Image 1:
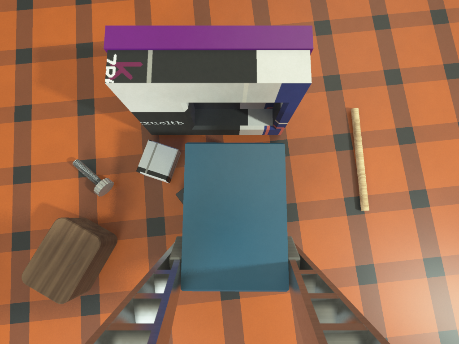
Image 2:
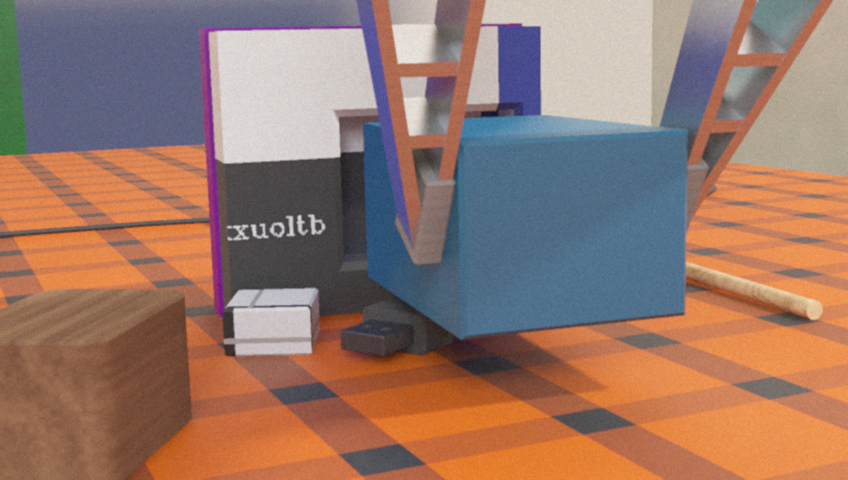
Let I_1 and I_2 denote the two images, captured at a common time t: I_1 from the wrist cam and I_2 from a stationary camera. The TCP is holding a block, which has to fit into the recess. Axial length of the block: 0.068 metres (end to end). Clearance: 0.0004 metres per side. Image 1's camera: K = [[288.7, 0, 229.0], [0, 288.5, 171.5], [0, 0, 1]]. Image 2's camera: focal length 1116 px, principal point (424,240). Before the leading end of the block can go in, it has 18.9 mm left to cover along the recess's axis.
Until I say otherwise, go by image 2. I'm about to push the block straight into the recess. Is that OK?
Yes. It's lined up and straight, so guide it straight in.
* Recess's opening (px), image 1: (234,117)
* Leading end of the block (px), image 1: (234,151)
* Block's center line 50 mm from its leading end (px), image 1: (234,246)
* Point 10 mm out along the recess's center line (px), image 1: (234,135)
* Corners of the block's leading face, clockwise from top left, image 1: (187,142), (282,142), (271,158), (195,158)
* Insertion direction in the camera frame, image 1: [0.00, -0.99, 0.17]
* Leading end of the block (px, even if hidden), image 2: (457,193)
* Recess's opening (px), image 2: (432,185)
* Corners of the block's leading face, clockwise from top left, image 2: (365,126), (542,118), (543,256), (370,271)
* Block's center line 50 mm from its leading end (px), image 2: (540,220)
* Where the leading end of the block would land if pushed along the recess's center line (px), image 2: (432,185)
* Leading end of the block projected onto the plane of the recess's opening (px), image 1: (234,117)

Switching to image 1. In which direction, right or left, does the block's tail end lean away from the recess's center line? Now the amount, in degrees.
0°
